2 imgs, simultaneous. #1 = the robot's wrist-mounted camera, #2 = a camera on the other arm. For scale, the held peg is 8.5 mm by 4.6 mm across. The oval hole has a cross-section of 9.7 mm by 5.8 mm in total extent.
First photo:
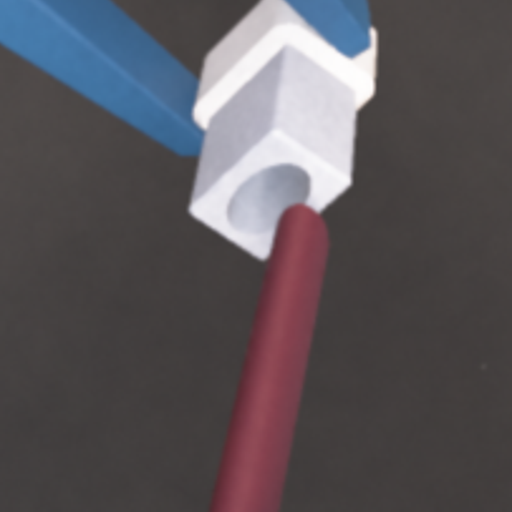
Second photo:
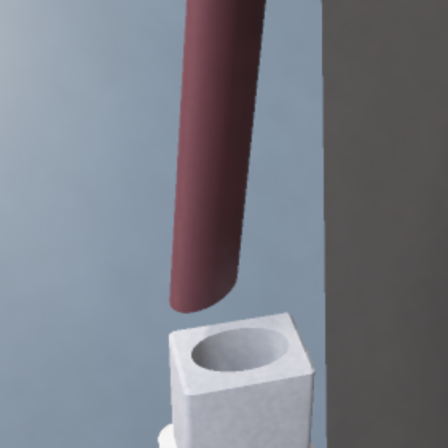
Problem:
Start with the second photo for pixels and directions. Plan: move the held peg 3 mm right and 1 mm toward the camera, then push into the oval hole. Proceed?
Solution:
Not yet. Swing the held peg's rear end 4 degrees left, pivoting on its leading end. Twist it 39 degrees clockwise, as seen from its rear end. Then make that move, and guide it straight in.
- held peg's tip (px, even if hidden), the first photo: (302, 237)
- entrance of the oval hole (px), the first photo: (268, 199)
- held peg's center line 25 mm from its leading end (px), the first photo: (251, 476)
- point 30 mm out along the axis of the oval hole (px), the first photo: (231, 466)
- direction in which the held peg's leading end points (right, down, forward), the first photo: [0.15, -0.57, 0.81]
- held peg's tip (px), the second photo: (203, 291)
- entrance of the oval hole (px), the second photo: (240, 349)
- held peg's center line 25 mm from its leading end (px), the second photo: (222, 53)
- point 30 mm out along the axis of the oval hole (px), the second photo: (242, 70)
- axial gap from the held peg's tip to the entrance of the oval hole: 6 mm
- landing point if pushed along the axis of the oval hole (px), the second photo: (204, 341)
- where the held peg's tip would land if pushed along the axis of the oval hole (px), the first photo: (307, 190)
